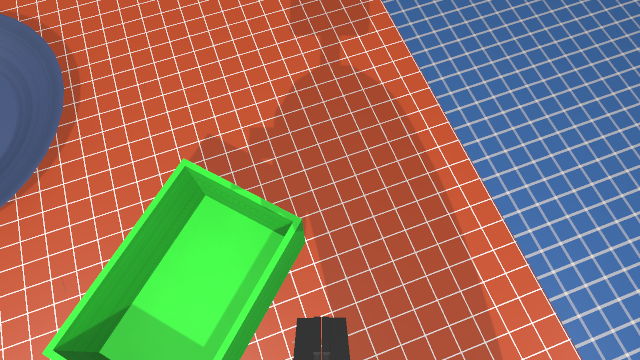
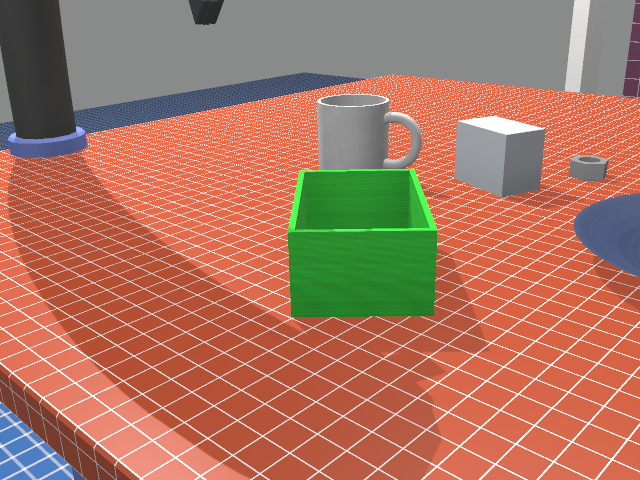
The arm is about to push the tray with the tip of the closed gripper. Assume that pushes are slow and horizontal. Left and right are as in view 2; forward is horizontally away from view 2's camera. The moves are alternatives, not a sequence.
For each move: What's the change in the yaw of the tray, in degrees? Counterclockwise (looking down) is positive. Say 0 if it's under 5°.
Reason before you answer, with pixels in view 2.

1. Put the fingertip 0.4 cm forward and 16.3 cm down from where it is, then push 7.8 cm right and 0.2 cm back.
Center of mass: (359, 243)
Path: (229, 259) to (342, 257)
The line of the push goes through the center of mass.
That leaves almost no lever to turn it.
Answer: 0

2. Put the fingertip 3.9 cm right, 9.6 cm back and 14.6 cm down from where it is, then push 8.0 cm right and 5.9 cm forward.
Center of mass: (359, 243)
Path: (275, 300) to (407, 255)
Looking along the push, its line passes 4.8 cm right of the center of mass.
Pushing on the right turns it counterclockwise.
Answer: 40
